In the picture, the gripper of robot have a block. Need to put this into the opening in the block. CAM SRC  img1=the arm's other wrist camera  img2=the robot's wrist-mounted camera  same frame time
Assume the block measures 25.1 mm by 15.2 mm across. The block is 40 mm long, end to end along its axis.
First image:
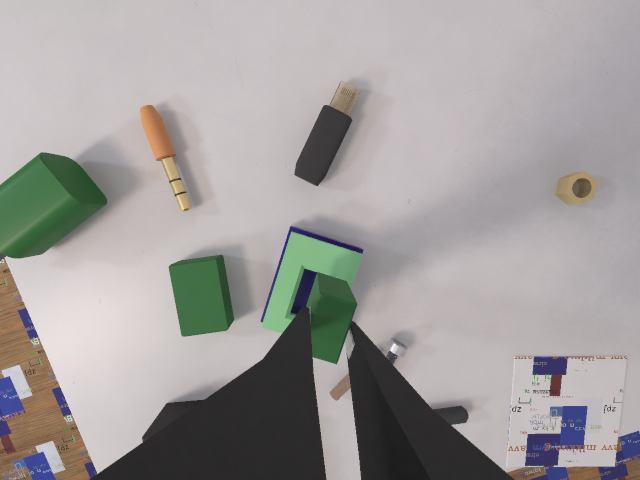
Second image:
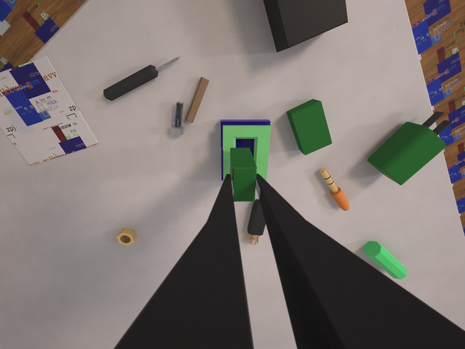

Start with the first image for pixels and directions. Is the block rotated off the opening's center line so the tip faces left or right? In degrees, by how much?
0.0°

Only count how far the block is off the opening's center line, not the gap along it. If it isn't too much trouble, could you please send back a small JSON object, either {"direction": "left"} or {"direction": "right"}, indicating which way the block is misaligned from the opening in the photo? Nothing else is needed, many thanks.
{"direction": "right"}

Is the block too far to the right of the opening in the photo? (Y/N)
Y
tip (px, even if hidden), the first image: [324, 299]
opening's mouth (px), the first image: [311, 296]
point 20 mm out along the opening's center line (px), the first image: [311, 308]
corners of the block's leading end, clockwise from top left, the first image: [318, 273], [344, 281], [329, 325], [304, 318]
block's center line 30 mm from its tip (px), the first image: [327, 320]
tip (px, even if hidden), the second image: [239, 162]
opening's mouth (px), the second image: [245, 154]
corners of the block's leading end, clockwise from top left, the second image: [231, 148], [248, 148], [247, 175], [231, 175]
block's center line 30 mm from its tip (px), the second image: [242, 178]
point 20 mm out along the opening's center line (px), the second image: [247, 163]
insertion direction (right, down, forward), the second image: [-0.05, -0.43, 0.90]
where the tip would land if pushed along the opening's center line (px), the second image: [238, 157]
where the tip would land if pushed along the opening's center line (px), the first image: [323, 294]
